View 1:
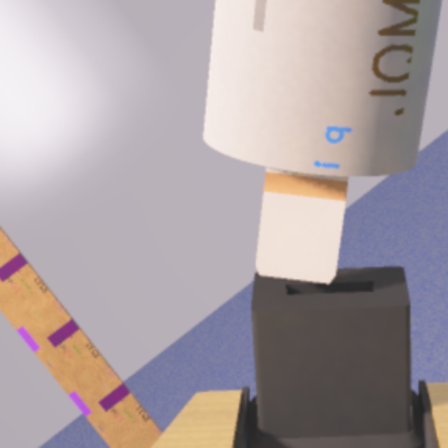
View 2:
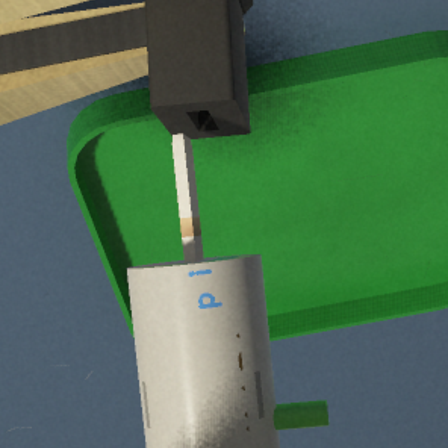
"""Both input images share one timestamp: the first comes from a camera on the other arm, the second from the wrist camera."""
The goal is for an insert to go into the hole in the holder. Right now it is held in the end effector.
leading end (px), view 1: [294, 276]
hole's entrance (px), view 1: [329, 287]
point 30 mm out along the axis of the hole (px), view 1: [319, 25]
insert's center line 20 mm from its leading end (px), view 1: [316, 102]
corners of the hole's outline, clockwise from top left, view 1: [285, 284], [373, 281], [374, 291], [285, 294]
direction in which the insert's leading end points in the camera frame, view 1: [-0.12, 0.94, 0.32]
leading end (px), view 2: [181, 136]
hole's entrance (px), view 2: [203, 121]
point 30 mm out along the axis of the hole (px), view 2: [218, 364]
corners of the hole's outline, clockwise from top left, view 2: [186, 112], [207, 110], [219, 129], [199, 131]
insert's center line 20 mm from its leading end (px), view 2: [198, 302]
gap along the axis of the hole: 2.6 mm
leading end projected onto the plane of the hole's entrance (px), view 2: [180, 115]
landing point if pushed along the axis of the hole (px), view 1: [295, 298]
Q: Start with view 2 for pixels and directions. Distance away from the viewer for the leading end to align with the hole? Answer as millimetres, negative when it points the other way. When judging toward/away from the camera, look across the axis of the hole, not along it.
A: 3.4
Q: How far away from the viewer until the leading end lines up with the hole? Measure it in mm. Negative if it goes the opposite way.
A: 3.4
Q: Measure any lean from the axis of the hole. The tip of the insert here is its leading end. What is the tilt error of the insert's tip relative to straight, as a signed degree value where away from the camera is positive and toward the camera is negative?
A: -9°
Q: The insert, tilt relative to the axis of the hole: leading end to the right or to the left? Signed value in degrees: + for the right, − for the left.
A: -2
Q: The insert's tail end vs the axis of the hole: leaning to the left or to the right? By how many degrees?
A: 2° right
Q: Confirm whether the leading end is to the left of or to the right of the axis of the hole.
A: left
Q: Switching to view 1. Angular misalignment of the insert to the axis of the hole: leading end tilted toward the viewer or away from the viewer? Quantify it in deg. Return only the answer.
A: 1° toward
